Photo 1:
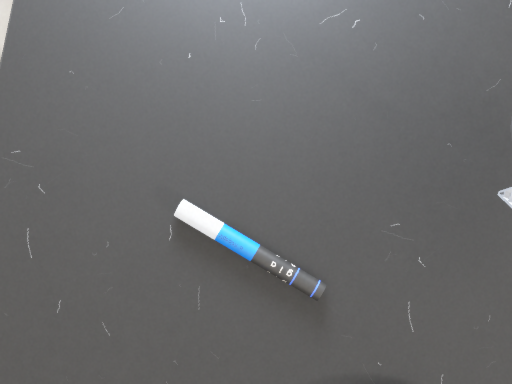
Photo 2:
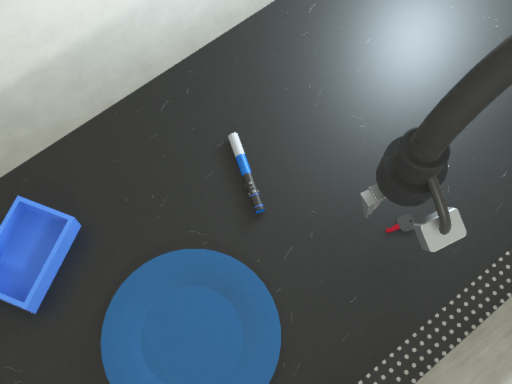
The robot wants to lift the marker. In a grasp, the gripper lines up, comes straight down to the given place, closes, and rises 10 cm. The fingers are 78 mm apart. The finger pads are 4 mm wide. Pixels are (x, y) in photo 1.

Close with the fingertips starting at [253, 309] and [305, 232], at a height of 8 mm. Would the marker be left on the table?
No
